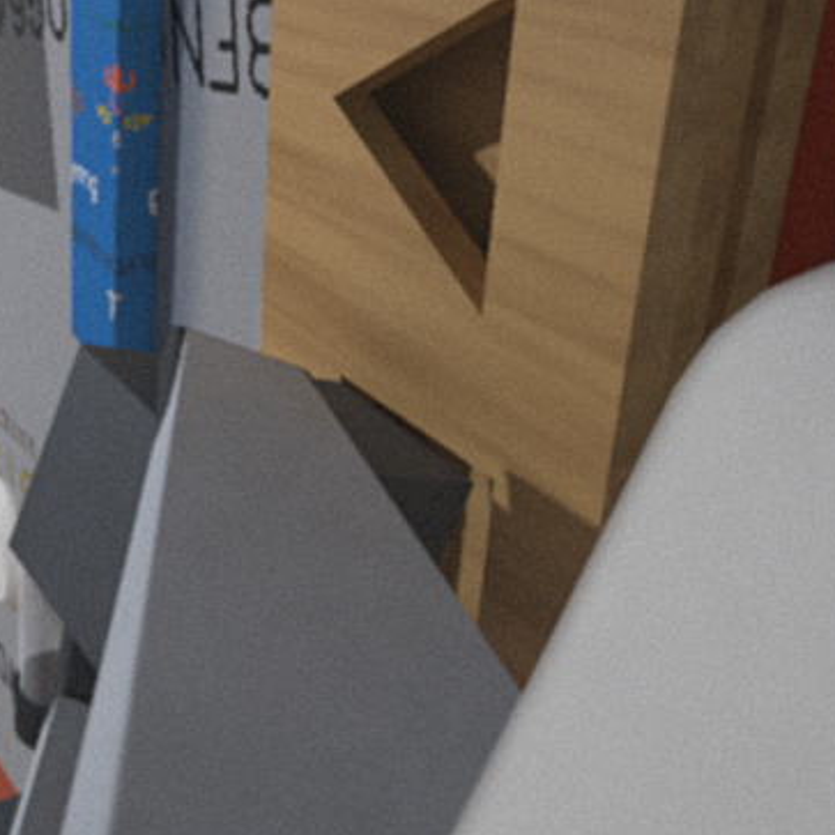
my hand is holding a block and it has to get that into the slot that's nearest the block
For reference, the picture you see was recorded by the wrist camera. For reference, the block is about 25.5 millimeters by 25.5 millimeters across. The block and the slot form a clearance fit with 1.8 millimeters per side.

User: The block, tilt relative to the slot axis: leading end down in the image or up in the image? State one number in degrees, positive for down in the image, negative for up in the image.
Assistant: 14

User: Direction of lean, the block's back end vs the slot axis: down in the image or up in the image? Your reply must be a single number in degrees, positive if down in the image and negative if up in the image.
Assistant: -14

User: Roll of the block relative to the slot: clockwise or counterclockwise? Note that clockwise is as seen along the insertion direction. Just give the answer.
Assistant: Clockwise

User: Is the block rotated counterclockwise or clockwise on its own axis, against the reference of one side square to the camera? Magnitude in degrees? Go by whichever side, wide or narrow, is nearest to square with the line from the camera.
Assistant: 29° clockwise

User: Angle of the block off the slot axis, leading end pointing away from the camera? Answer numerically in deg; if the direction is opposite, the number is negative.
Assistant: 16

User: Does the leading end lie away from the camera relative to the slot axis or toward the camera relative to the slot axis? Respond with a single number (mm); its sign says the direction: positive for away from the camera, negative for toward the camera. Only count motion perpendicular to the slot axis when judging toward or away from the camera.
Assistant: 0.1

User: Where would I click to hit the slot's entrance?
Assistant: (402, 528)

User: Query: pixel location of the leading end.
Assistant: (361, 522)

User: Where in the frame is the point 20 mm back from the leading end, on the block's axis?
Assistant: (233, 514)

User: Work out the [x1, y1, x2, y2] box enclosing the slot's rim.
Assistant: [328, 374, 494, 695]

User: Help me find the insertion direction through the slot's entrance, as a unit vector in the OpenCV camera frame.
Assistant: [0.88, -0.18, 0.43]

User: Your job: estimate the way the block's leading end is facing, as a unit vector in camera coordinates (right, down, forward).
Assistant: [0.79, 0.14, 0.59]

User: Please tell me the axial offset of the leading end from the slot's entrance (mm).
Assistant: 5.1

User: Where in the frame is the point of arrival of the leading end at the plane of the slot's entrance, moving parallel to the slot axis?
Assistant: (396, 511)

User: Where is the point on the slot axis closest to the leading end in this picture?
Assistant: (367, 539)

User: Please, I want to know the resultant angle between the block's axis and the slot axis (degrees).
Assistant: 21
